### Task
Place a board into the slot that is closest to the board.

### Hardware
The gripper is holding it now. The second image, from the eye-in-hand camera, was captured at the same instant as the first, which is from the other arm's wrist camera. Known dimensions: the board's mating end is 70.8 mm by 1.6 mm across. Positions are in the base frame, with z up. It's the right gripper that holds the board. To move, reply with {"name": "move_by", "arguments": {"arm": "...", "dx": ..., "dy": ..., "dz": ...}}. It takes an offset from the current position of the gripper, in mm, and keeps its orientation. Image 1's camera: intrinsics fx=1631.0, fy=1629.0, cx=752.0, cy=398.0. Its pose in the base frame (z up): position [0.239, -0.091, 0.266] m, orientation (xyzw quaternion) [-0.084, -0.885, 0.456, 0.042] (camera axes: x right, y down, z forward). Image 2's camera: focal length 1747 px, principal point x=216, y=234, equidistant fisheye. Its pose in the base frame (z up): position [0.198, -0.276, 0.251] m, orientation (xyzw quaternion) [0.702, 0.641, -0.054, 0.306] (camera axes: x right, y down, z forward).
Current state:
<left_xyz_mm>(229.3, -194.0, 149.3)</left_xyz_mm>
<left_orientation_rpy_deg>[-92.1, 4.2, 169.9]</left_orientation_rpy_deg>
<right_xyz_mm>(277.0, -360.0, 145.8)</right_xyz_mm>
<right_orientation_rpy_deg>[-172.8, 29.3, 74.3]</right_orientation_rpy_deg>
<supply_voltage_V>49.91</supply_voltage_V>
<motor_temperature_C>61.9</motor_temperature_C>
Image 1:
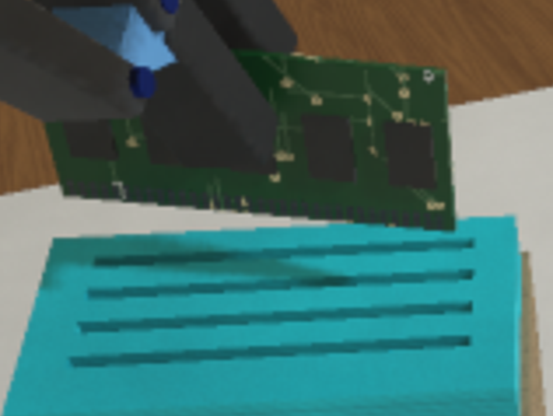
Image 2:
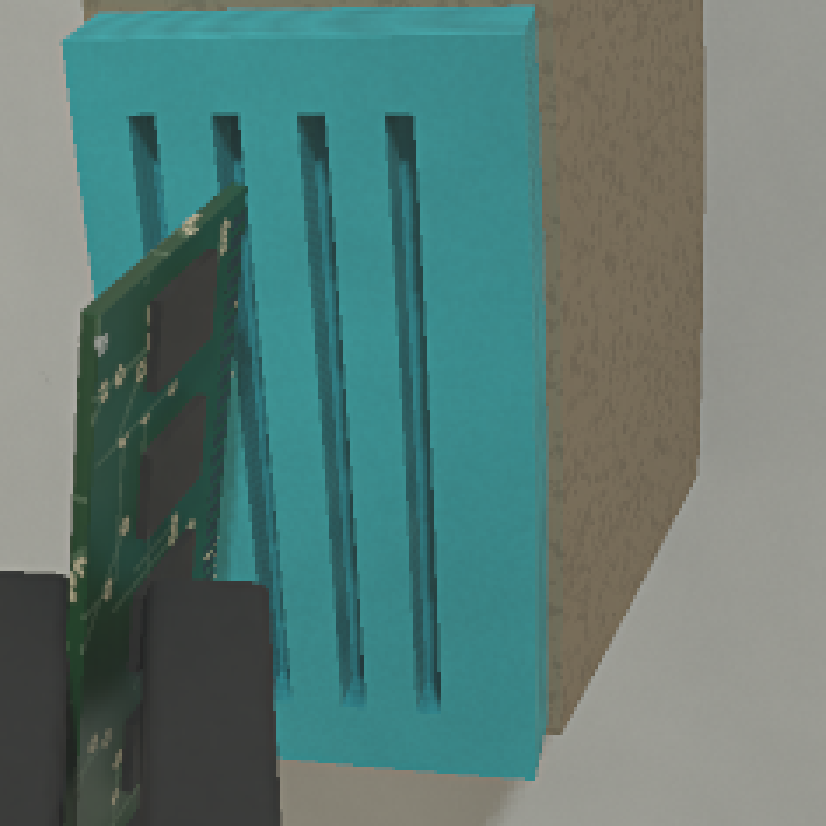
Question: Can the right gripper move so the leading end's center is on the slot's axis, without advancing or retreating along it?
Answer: {"name": "move_by", "arguments": {"arm": "right", "dx": -0.1, "dy": -0.4, "dz": 0.1}}

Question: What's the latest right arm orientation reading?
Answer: [-172.8, 29.3, 74.3]
